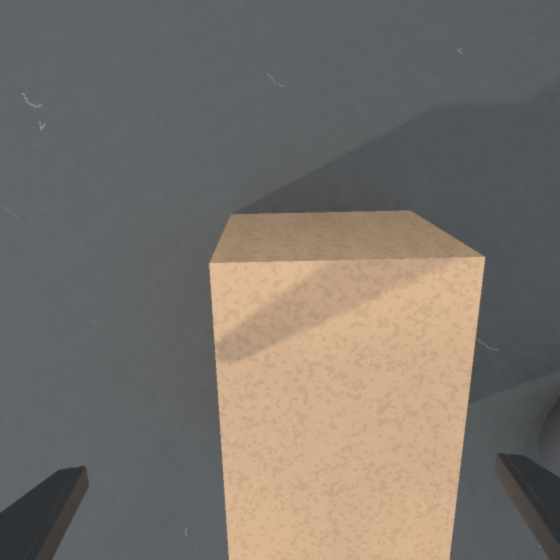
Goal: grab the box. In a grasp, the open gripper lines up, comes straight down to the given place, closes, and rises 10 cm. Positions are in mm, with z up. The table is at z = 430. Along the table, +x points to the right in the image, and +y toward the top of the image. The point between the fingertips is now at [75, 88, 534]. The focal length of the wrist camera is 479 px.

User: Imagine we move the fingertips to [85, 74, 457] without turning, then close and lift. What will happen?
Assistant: It's held firmly, and lifts cleanly.

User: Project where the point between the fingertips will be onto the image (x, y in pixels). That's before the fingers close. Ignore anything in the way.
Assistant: [309, 366]

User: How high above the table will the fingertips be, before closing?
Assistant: 27 mm

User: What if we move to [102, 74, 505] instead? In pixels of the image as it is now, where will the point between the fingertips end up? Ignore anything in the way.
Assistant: [375, 442]

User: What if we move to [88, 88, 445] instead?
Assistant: [315, 323]

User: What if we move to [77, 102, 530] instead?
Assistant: [301, 410]

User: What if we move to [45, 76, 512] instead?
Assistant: [186, 455]
